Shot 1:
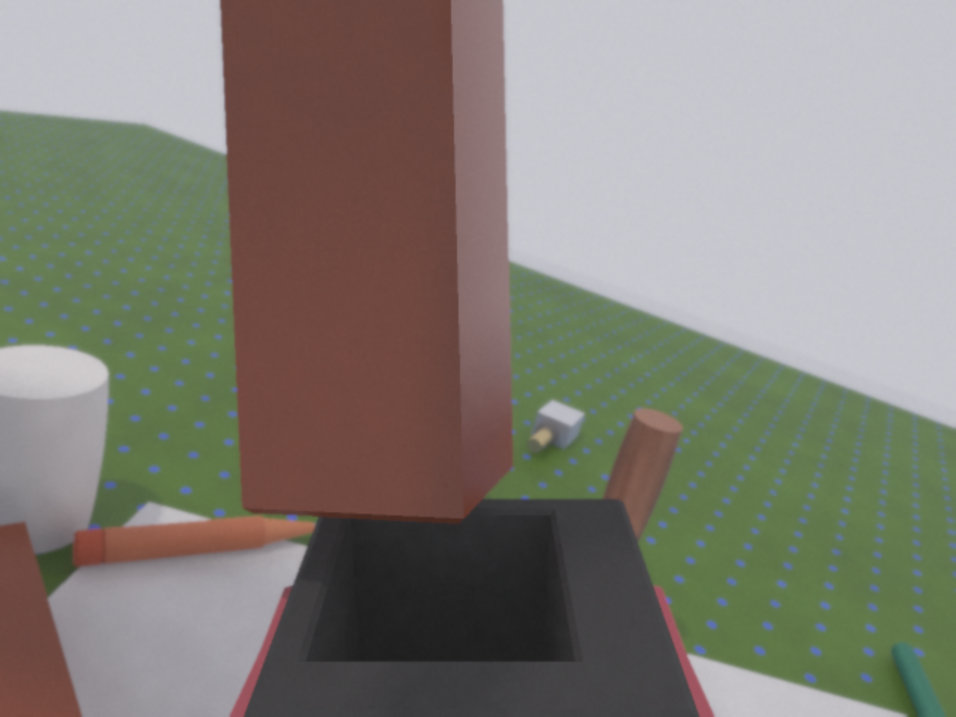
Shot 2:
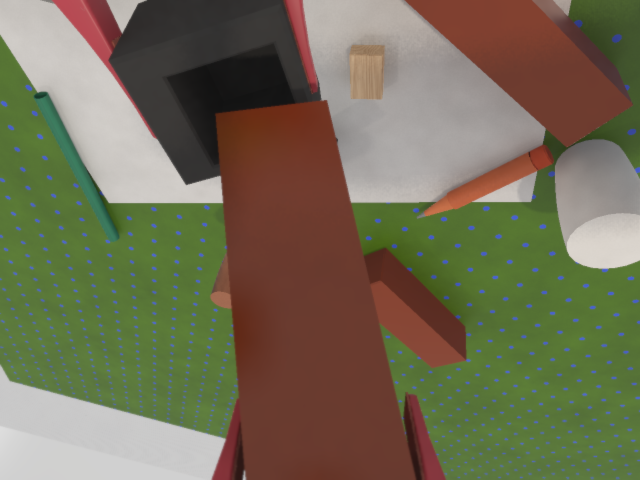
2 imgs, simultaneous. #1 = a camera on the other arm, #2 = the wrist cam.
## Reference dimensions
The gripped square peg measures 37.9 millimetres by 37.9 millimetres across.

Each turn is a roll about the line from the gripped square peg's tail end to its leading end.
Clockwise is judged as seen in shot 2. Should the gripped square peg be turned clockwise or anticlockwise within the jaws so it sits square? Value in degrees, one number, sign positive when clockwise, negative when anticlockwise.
-1
